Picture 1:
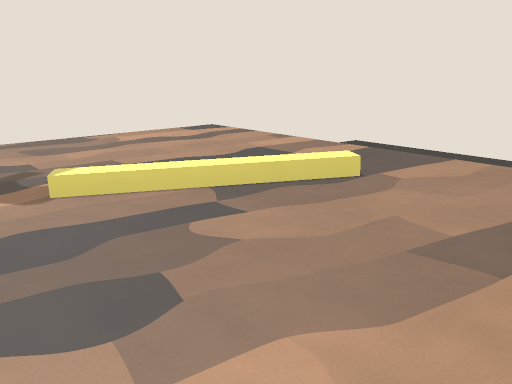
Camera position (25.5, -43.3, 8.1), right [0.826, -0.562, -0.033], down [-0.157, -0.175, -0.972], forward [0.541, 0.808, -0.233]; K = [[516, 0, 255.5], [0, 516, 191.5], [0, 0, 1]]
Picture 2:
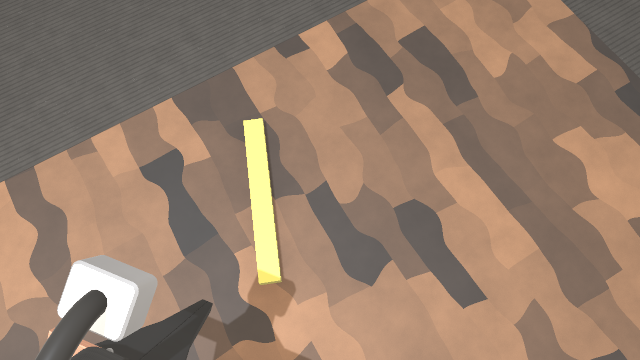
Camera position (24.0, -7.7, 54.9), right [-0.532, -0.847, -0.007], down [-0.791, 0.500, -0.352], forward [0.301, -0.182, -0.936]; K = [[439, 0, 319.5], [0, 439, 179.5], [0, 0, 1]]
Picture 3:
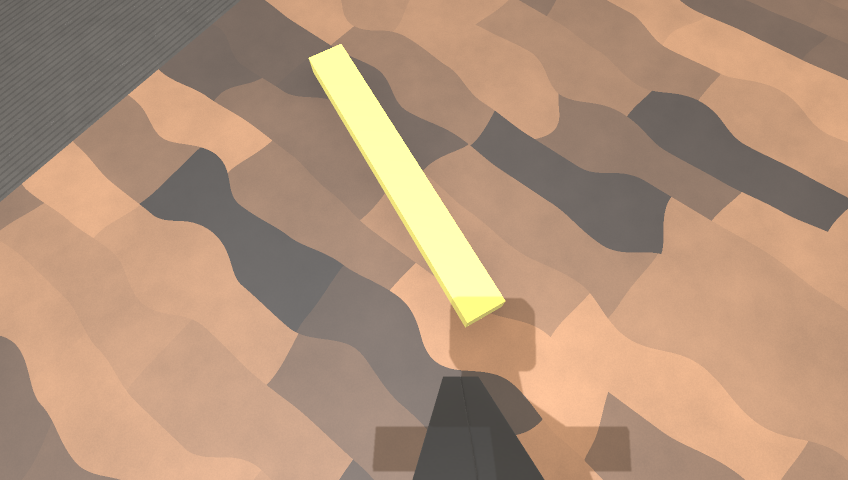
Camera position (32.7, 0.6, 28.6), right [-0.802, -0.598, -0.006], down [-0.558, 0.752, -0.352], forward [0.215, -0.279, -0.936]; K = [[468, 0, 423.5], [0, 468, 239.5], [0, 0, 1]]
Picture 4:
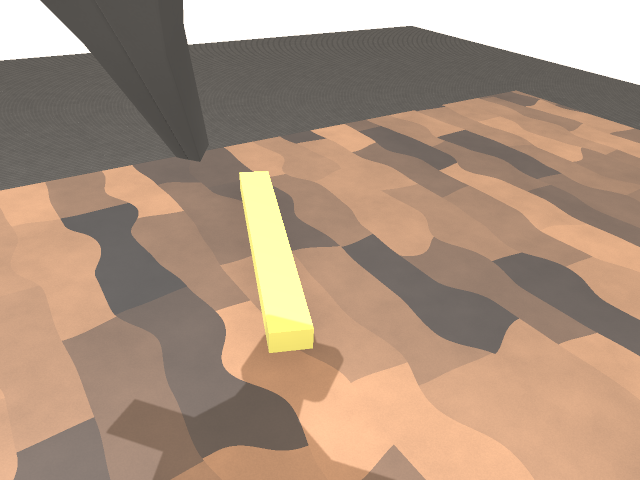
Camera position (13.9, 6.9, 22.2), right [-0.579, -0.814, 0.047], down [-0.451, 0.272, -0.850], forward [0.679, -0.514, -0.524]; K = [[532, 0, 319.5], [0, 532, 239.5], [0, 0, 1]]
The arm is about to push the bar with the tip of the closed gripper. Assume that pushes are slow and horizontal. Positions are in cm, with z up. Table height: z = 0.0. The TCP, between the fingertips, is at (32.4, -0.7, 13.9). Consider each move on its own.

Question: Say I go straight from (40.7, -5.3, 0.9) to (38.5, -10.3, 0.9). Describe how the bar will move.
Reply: It slides, and turns counterclockwise by about 15° (seen from above).

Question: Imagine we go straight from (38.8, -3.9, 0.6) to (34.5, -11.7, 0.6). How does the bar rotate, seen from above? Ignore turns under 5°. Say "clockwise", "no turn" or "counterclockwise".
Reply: counterclockwise

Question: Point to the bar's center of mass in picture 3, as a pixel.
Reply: (397, 172)

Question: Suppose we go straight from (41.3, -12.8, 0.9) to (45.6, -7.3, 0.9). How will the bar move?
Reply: It slides, and turns clockwise by about 30° (seen from above).

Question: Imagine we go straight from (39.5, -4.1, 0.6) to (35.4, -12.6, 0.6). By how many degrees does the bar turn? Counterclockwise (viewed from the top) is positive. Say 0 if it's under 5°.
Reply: 30

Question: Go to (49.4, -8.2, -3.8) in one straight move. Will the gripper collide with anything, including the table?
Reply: Yes.

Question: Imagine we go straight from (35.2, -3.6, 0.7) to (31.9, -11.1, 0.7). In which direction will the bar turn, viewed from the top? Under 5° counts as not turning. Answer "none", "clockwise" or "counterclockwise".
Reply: counterclockwise

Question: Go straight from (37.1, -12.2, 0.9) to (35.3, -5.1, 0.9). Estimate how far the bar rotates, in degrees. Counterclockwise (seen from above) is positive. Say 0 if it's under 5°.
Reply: -15
